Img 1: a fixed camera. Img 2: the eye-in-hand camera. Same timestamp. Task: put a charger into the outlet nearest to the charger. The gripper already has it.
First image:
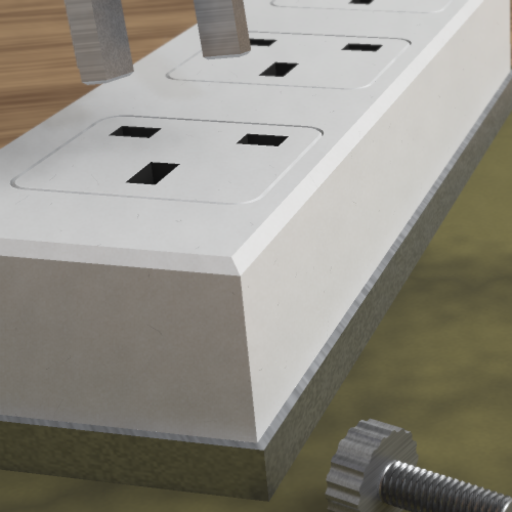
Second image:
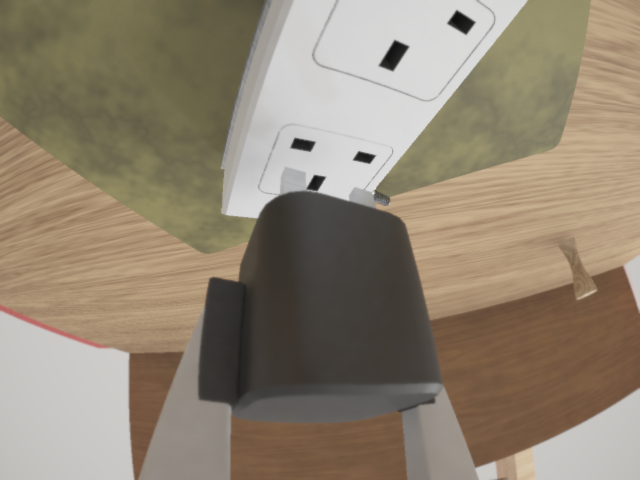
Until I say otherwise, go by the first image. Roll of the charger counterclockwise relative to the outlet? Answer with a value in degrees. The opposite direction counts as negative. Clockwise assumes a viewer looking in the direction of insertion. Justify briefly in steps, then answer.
Across its tip, its midline runs from (52, 78) to (219, 64)
Matched to the outlet, that would run from (50, 79) to (220, 64)
So it's rolled about 2° clockwise
So: -2

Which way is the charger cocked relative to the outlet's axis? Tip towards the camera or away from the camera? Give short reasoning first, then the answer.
Tip at (134, 71)
10 mm back along its center line: (121, 4)
If it were straight, that would be at (125, 6)
The difference has a component of 2.8 px away from the camera
At about 1.6 px/mm, that's 2.8 / 1.6 = 1.7 mm
Its rear end leans asin(1.7 / 10) = 10° that way, so its tip points towards the camera
So: towards
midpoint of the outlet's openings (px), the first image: (173, 156)
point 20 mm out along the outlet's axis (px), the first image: (158, 29)
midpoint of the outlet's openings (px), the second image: (323, 169)
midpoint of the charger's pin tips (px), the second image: (315, 204)
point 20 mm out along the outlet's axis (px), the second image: (332, 218)
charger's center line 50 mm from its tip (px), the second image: (324, 360)
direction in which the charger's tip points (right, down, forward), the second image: [-0.05, -0.78, 0.62]
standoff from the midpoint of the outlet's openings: 13.8 mm
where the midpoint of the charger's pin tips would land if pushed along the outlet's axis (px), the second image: (311, 171)
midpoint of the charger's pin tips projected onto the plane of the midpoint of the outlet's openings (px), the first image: (145, 158)

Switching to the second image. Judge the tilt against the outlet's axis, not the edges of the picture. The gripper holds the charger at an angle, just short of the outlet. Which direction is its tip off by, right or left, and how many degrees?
Right, 3 degrees
